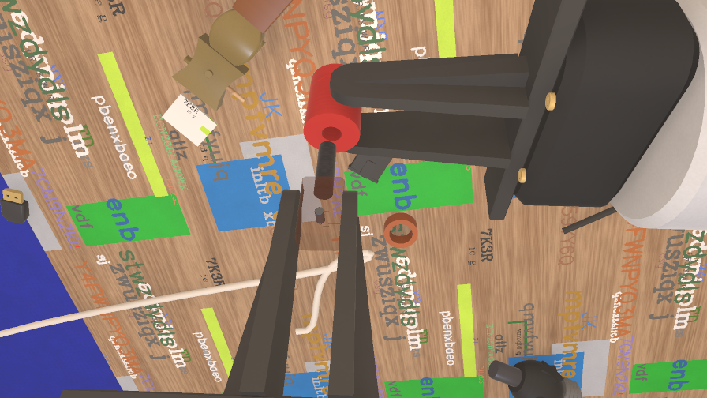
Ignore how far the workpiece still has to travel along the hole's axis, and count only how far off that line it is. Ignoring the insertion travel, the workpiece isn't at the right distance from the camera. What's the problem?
It's too far from the camera.

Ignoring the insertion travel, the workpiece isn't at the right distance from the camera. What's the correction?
Bring it closer to the camera.

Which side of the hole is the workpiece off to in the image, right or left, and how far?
Left, 0.8 mm

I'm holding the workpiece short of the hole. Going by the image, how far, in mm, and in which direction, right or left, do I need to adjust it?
0.8 mm, right

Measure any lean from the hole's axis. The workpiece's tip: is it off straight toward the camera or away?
Away, by 2°.
